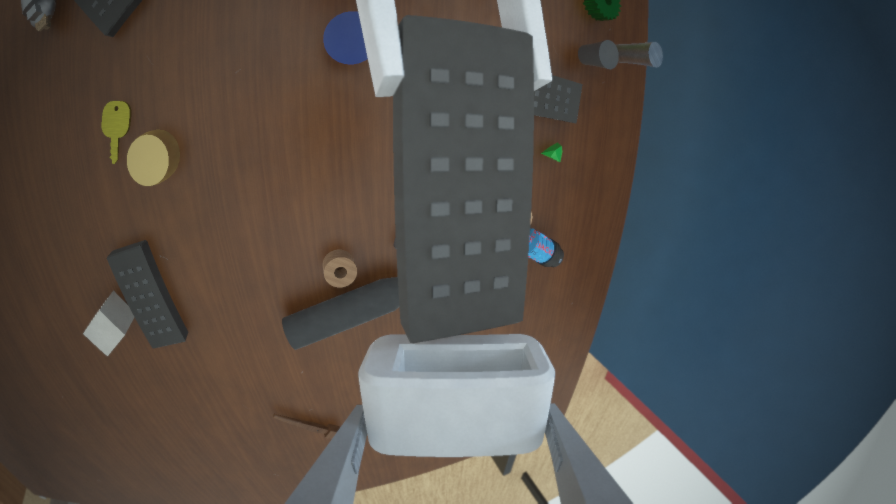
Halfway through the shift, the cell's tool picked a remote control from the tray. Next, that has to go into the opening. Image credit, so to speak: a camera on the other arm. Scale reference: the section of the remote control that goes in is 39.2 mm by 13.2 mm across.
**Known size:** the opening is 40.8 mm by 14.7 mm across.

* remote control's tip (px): (462, 325)
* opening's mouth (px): (464, 357)
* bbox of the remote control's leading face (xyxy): [405, 310, 517, 343]
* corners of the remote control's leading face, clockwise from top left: (405, 327), (503, 310), (517, 322), (413, 343)
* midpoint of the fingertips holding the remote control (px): (467, 84)
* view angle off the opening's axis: 60 deg
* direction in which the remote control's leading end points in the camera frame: [0.00, 0.96, 0.28]
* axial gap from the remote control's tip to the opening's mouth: 6.6 mm
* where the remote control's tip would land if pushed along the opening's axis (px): (462, 343)
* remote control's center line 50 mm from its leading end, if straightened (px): (463, 173)
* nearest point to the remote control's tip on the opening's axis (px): (465, 338)
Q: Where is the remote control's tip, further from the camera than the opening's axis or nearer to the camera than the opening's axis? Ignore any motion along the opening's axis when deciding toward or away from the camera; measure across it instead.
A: further
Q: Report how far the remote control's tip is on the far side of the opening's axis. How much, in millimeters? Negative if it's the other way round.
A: +9.9
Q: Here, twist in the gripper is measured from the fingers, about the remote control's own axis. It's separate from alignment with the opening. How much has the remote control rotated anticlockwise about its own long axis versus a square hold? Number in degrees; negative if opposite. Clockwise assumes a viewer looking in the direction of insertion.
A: -1
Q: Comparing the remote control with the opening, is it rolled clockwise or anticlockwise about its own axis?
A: anticlockwise
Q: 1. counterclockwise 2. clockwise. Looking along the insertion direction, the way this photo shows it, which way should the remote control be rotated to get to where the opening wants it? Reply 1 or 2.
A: 2
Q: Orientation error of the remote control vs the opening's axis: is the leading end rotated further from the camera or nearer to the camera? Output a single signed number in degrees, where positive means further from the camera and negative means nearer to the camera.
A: +5
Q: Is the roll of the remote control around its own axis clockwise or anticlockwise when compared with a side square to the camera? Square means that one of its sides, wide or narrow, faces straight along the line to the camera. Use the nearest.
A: anticlockwise
